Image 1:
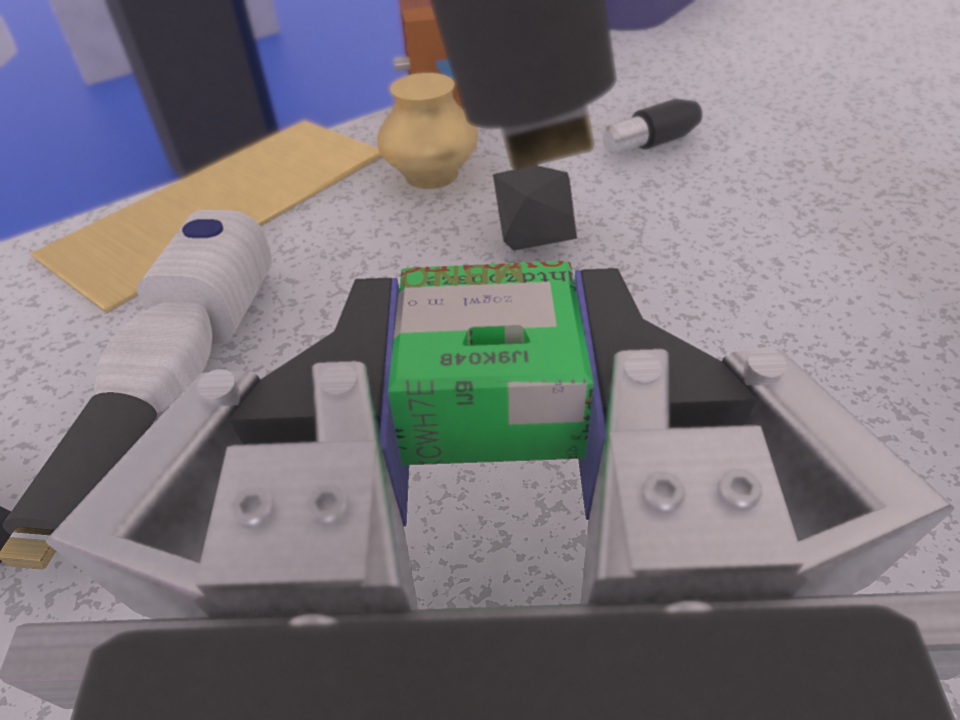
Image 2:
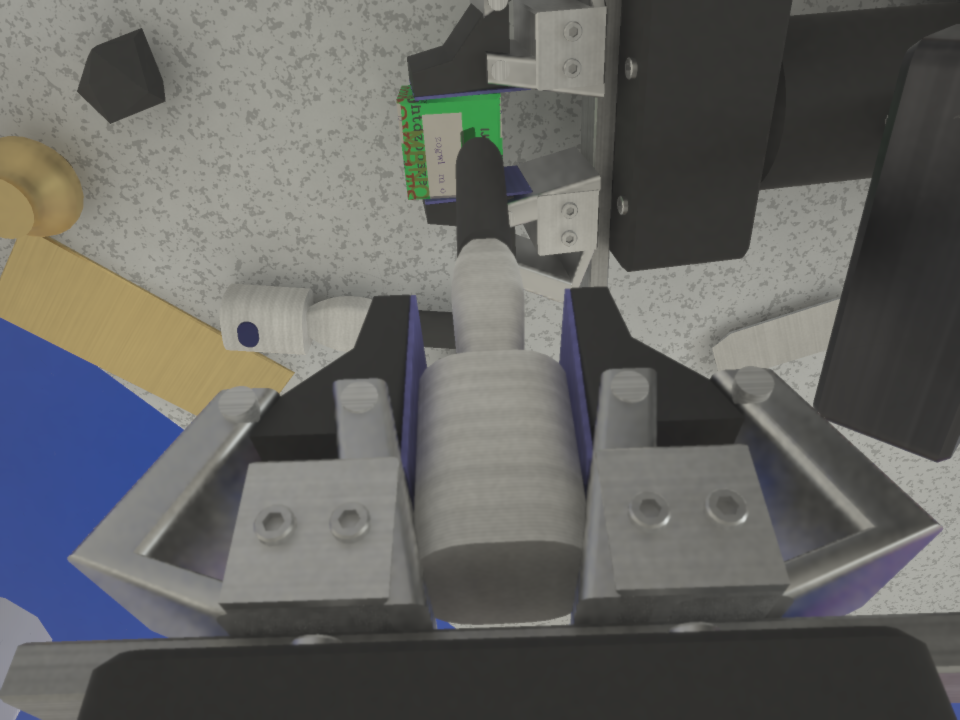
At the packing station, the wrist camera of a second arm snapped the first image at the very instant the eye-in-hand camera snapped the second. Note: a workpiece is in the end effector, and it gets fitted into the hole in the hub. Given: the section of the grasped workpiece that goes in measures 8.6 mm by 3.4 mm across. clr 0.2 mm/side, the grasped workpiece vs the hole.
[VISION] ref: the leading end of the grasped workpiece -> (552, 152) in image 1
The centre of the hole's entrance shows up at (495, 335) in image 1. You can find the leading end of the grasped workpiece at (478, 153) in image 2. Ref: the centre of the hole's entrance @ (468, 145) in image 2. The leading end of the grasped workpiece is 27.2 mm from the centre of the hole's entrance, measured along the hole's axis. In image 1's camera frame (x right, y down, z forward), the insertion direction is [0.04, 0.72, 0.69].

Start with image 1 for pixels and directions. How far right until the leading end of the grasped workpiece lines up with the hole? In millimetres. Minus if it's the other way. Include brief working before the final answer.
Tip at (552, 152), hole at (495, 335)
Gap along the axis ≈ 27.2 mm
Pushed straight in, it lands at (544, 347)
Its miss has a component of 49.0 px right
Scale that way ≈ 7.66 px/mm
Offset = 49.0 / 7.66 = 6.4 mm
Answer: -6.4
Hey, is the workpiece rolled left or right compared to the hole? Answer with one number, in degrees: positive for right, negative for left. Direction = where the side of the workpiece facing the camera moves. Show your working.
Across its tip, its midline runs from (512, 162) to (592, 142)
Matched to the hole, that would run from (512, 163) to (592, 142)
So it's rolled about 1° left
Answer: -1
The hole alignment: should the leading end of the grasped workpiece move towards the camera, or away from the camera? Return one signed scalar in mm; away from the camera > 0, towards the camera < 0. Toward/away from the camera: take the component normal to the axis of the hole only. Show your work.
Image 1: tip at (552, 152), hole at (495, 335)
Image 2: tip at (478, 153), hole at (468, 145)
Let g be the gap along the axis, d the offset away from image 1's camera, and s the offset to the right in image 1
s ≈ 6.4 mm
In image 1 it looks 18.5 mm out along the axis: 0.74 g + 0.67 d - 0.03 s = 18.5
In image 2 it looks 2.2 mm across the axis (right is positive): -1.0 d - 0.03 s = 2.2
Solving: g = 27.4 mm, d = -2.4 mm
Answer: 2.4
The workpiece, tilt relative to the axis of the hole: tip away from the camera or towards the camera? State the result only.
Away
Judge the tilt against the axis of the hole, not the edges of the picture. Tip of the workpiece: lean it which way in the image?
Left
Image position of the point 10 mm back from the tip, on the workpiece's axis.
(530, 57)
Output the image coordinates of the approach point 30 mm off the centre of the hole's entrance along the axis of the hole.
(489, 117)
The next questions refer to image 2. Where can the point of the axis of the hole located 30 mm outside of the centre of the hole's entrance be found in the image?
(467, 187)
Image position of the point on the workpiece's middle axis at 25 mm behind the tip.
(482, 223)
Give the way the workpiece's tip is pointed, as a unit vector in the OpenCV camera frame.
[-0.03, -0.73, 0.68]
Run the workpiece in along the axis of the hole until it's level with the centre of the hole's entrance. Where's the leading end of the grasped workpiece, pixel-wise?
(478, 119)
